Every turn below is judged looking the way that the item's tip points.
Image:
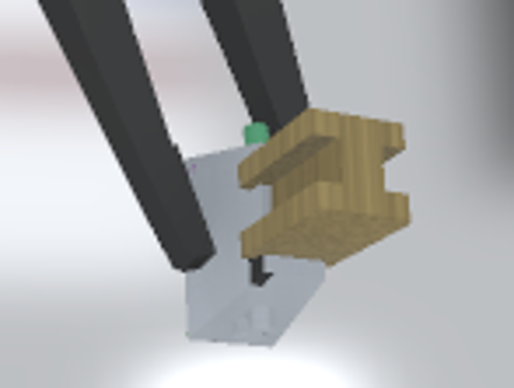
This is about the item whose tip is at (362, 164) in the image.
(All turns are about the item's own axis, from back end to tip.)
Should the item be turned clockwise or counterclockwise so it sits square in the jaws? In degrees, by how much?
clockwise, 16.5°
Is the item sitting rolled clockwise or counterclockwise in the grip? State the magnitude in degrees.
counterclockwise, 16.5°
